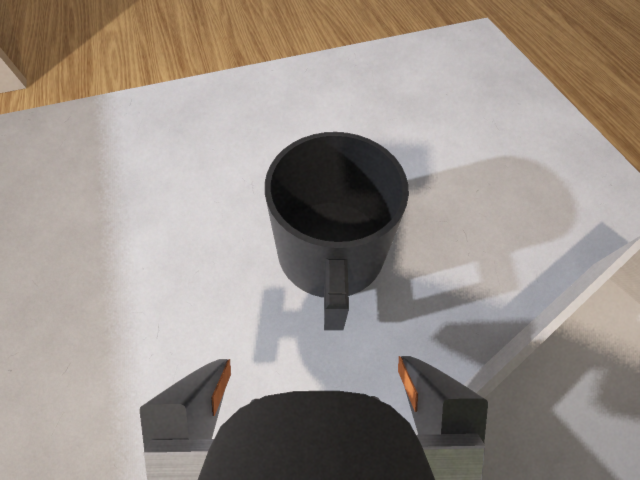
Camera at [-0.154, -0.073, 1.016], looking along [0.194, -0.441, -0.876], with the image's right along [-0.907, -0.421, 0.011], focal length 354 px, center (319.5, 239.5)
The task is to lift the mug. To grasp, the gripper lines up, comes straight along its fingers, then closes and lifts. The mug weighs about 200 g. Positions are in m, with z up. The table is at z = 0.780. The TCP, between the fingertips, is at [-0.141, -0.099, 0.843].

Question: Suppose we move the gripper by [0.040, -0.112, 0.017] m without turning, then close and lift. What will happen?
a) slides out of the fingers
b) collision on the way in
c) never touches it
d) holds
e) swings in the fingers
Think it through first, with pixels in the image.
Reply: Open fingertips: [267, 148] and [401, 147]
Their height above the table: 0.080 m
Way in: clear.
Between the pads: nothing. They close 0.002 m short of it.
Answer: c

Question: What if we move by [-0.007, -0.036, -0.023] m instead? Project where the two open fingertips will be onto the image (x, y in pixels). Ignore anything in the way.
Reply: [283, 318] and [421, 316]

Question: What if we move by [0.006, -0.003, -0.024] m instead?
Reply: [232, 364] and [379, 362]
